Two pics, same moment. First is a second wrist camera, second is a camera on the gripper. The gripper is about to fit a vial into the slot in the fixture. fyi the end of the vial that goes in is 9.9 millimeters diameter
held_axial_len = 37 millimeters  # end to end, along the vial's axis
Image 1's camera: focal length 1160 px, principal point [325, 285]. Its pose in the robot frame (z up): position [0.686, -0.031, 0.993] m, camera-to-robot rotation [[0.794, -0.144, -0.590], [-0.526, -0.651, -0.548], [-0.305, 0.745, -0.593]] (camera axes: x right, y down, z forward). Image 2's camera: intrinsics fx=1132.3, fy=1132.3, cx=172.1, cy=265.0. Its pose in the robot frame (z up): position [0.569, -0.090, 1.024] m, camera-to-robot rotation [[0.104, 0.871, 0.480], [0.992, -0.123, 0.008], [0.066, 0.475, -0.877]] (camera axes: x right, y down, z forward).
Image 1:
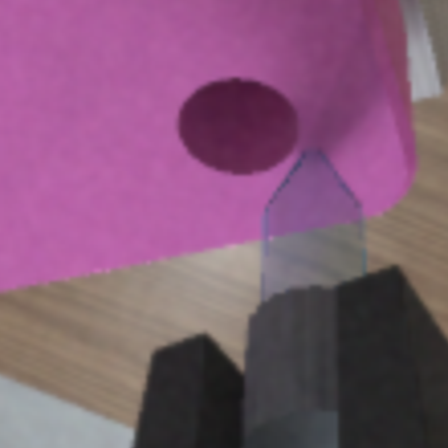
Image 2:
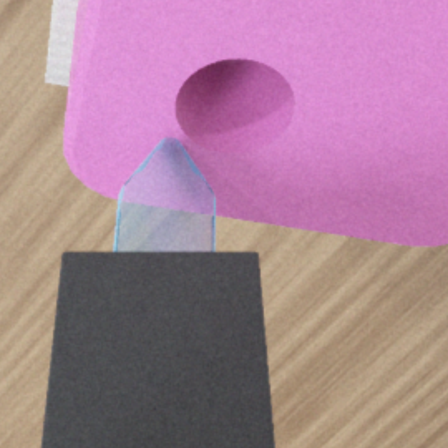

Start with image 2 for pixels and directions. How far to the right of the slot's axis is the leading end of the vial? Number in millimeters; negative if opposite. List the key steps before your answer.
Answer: Tip at [170, 145], slot at [234, 107]
Gap along the axis ≈ 0.2 mm
Pushed straight in, it lands at [170, 144]
Its miss has a component of 65.7 px to the left
Scale that way ≈ 9.5 px/mm
Offset = 65.7 / 9.5 = 6.9 mm
So: -6.9

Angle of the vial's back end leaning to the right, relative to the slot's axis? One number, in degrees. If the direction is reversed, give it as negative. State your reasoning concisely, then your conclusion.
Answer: Tip at [170, 145]
10 mm back along its center line: [166, 210]
If it were straight, that would be at [169, 210]
The difference has a component of 3.2 px to the left
At about 9.92 px/mm, that's 3.2 / 9.92 = 0.3 mm
Its back end leans asin(0.3 / 10) = 2° that way, so its tip points to the right
So: -2

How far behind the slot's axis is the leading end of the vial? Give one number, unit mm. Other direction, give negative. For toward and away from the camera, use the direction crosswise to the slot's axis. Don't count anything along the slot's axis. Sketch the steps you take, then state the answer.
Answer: Image 2: tip at [170, 145], slot at [234, 107]
Image 1: tip at [313, 157], slot at [238, 128]
Let g be the gap along the axis, d the offset away from image 2's camera, and s the offset to the right in image 2
s ≈ -6.9 mm
In image 2 it looks 3.5 mm out along the axis: 0.62 g + 0.78 d + 0.04 s = 3.5
In image 1 it looks 2.3 mm out along the axis: 0.63 g - 0.46 d - 0.63 s = 2.3
Solving: g = 0.2 mm, d = 4.7 mm
So: 4.7
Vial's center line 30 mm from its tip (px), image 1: [315, 390]
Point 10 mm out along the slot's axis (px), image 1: [233, 194]
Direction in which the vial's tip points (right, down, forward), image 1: [-0.01, -0.75, 0.67]
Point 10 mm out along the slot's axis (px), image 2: [238, 172]
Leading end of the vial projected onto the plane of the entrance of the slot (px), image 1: [313, 156]

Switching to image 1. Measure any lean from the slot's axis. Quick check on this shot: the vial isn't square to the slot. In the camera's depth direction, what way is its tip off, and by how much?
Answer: Toward the camera, 2°

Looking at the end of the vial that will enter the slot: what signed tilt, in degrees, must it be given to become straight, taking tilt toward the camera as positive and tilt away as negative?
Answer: -2°

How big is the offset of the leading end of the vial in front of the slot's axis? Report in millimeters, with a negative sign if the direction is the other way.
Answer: -3.2

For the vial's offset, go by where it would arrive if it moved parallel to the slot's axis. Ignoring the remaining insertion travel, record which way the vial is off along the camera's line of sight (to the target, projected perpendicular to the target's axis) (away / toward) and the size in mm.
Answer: Away, 3.2 mm
